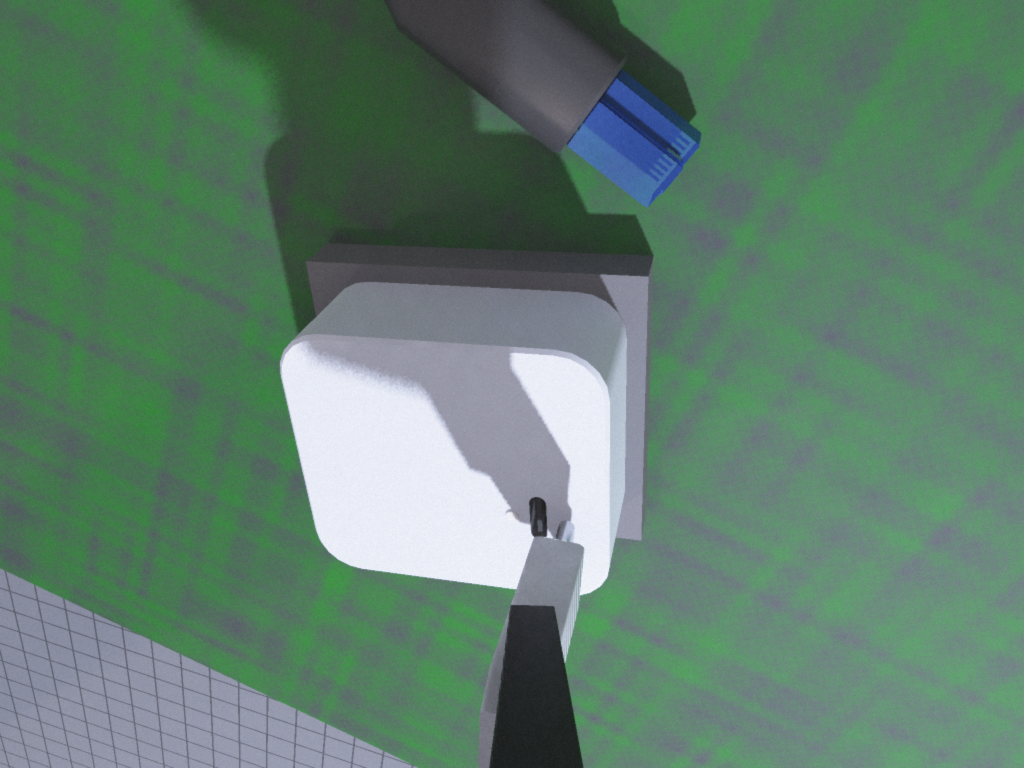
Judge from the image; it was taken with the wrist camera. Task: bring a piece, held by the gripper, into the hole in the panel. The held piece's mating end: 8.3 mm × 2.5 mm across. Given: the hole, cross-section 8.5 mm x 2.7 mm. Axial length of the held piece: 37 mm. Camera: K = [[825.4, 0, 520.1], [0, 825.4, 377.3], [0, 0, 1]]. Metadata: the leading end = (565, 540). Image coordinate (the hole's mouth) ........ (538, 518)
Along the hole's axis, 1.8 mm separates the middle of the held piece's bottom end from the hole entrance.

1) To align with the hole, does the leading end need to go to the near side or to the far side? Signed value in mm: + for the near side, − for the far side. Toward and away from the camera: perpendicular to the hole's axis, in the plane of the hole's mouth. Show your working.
Leading end at (565, 540), hole at (538, 518)
Gap along the axis ≈ 1.8 mm
Pushed straight in, it lands at (567, 532)
Its miss has a component of 4.5 px to the far side
Scale that way ≈ 4.8 px/mm
Offset = 4.5 / 4.8 = 0.9 mm
Answer: 0.9
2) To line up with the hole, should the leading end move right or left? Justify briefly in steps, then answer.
Leading end at (565, 540), hole at (538, 518)
Gap along the axis ≈ 1.8 mm
Pushed straight in, it lands at (567, 532)
Its miss has a component of 32.4 px right
Scale that way ≈ 6.4 px/mm
Offset = 32.4 / 6.4 = 5.1 mm
Answer: Left
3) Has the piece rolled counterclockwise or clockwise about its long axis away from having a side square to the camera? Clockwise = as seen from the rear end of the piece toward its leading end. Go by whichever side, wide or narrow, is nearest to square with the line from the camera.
Counterclockwise
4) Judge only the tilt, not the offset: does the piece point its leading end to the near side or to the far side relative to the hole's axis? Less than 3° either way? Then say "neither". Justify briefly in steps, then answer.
If it were straight, the piece would be seen about 43° from end-on
It's seen about 43° from end-on
Its rear end leans 43 - 43 = 0°
Answer: neither
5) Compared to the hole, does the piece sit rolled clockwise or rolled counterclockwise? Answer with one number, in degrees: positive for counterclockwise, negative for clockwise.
-5
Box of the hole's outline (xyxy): [529, 497, 547, 539]
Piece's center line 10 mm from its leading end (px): (552, 585)
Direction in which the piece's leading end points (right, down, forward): [0.23, -0.50, 0.84]
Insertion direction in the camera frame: [0.23, -0.50, 0.84]
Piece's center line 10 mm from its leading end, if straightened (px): (553, 585)
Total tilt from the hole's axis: 0°
